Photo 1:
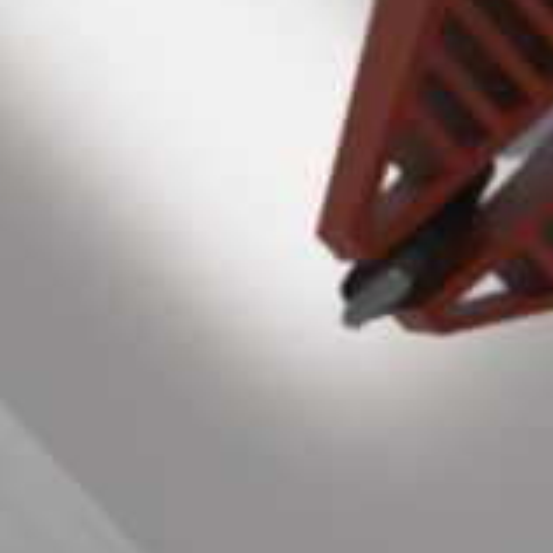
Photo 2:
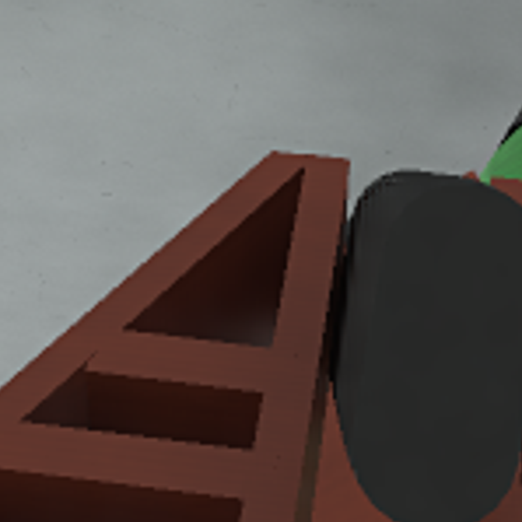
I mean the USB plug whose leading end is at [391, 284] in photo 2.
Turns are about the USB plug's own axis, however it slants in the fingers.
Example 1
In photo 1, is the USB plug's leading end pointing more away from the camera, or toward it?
toward
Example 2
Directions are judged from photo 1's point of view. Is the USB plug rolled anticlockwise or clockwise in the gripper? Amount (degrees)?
3 deg anticlockwise
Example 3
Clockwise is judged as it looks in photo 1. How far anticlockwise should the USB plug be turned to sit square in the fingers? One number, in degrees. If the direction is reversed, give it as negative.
-3
